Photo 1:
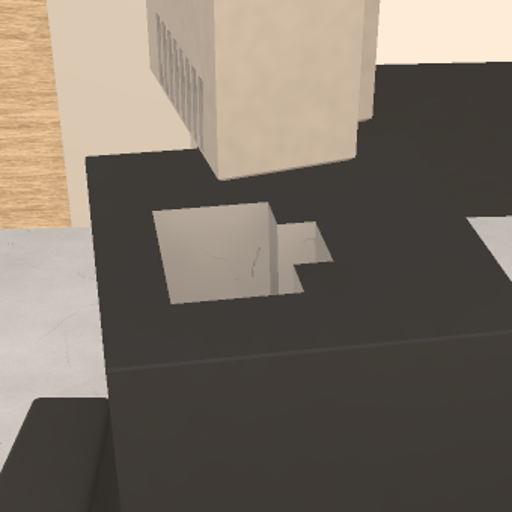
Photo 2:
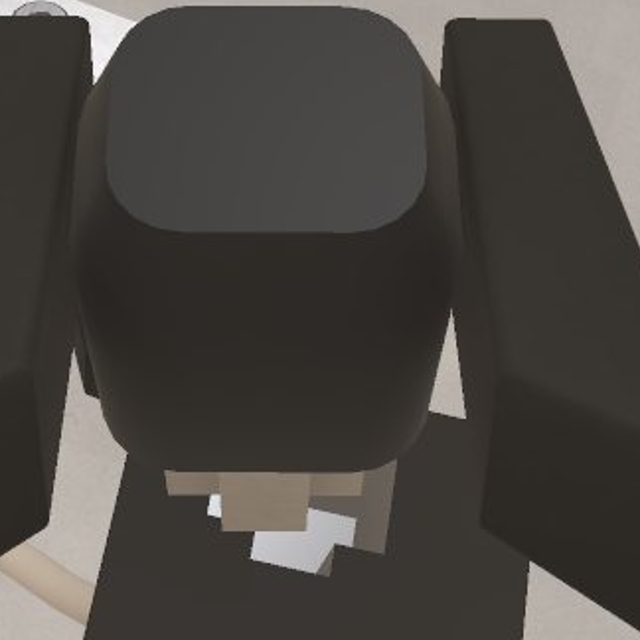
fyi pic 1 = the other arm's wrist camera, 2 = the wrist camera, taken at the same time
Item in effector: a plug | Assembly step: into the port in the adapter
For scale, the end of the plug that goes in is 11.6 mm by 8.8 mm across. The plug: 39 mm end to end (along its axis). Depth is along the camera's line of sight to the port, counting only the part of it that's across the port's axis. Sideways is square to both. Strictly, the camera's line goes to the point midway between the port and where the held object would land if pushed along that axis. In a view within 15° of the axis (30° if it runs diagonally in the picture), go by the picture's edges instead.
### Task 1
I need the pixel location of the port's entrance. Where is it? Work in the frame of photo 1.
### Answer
(223, 249)
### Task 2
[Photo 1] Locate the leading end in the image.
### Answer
(247, 115)
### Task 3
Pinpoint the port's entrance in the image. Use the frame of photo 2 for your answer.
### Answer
(304, 483)
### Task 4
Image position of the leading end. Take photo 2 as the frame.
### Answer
(264, 443)
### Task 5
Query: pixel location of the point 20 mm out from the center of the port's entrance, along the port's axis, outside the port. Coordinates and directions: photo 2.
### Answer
(361, 373)
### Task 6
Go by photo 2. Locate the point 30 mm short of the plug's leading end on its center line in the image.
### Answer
(266, 213)
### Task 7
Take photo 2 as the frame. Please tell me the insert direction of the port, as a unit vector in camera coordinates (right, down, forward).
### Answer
[-0.14, 0.53, 0.83]
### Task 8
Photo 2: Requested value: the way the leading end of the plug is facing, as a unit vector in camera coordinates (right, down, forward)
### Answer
[-0.01, 0.56, 0.83]
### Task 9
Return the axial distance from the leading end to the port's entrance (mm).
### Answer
8.7 mm
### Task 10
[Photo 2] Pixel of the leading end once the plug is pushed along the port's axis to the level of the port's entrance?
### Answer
(246, 487)
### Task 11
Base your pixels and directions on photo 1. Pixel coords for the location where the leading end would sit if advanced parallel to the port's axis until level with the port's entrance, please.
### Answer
(252, 277)
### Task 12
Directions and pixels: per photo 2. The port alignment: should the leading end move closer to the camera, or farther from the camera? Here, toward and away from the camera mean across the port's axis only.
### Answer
farther
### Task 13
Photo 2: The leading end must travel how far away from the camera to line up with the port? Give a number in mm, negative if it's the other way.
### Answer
+2.0
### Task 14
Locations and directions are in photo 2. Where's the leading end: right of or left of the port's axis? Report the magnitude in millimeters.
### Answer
left, 3.4 mm
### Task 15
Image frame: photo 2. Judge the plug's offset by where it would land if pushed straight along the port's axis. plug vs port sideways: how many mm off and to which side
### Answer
3.4 mm, left
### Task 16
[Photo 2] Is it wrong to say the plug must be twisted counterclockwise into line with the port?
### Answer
Yes
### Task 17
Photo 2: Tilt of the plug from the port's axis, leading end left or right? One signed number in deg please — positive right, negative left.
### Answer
+8
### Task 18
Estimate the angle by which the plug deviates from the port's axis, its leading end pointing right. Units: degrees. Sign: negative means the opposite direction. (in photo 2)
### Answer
+8
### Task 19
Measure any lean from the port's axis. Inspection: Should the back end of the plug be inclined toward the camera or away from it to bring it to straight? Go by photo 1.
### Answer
The back end should be inclined 8° away from the camera.
